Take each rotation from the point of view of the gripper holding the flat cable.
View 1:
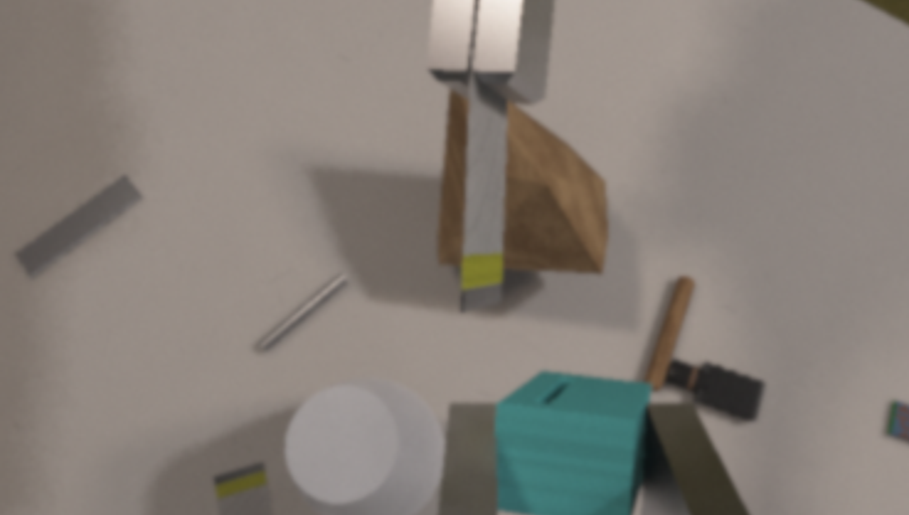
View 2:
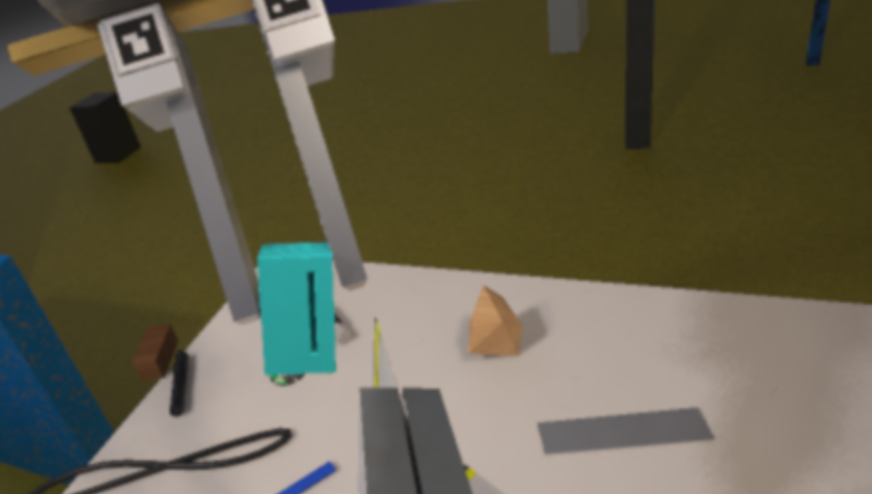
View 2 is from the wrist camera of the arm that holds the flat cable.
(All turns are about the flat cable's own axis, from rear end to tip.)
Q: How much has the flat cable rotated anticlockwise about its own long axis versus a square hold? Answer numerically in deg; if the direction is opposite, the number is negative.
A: 0

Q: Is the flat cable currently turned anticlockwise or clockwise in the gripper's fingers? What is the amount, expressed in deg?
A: 0°
